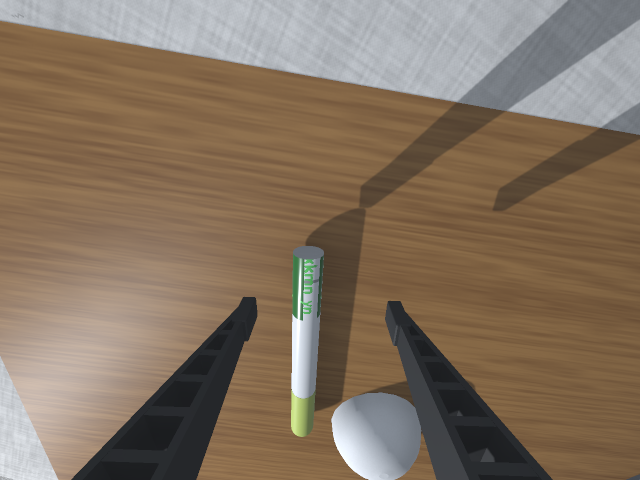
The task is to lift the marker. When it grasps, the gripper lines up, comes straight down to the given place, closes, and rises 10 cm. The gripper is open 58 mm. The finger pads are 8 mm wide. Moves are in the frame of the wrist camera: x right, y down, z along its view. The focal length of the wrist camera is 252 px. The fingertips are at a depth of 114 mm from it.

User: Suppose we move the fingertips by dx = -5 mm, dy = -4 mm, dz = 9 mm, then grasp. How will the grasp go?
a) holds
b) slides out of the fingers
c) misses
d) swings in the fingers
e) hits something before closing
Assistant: c

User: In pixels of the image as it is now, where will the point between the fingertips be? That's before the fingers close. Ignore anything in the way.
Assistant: (311, 294)

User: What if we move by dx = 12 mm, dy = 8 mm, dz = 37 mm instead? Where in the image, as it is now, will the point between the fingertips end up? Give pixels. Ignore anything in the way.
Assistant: (341, 304)

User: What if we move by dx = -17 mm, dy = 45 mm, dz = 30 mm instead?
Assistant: (291, 373)
